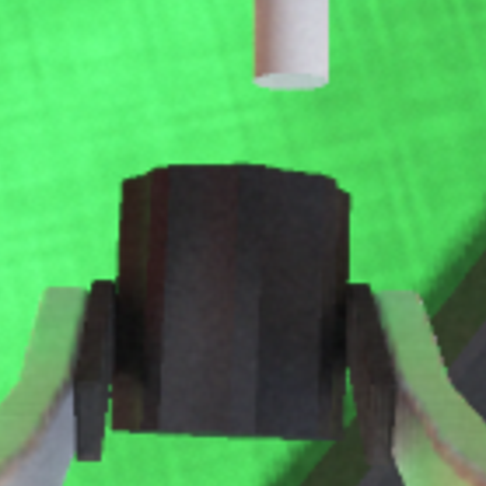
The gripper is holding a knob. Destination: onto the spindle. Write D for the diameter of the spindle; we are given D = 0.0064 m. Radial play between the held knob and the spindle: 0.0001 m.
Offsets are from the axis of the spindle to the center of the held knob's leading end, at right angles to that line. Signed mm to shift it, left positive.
-5 mm
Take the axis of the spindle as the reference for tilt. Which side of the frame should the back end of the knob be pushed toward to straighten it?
Right
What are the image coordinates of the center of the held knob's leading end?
(236, 186)
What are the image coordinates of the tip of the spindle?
(290, 81)
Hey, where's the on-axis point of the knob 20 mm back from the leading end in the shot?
(227, 425)
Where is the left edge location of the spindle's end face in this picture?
(253, 81)
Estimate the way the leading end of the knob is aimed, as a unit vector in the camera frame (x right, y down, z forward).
[0.04, -1.00, 0.09]
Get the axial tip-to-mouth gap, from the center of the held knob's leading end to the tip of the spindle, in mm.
9 mm
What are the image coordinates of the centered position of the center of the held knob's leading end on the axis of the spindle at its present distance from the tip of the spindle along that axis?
(291, 184)
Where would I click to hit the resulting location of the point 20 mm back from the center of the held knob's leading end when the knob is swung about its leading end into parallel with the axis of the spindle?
(234, 425)
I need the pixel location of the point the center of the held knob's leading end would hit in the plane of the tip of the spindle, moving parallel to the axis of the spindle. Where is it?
(236, 84)
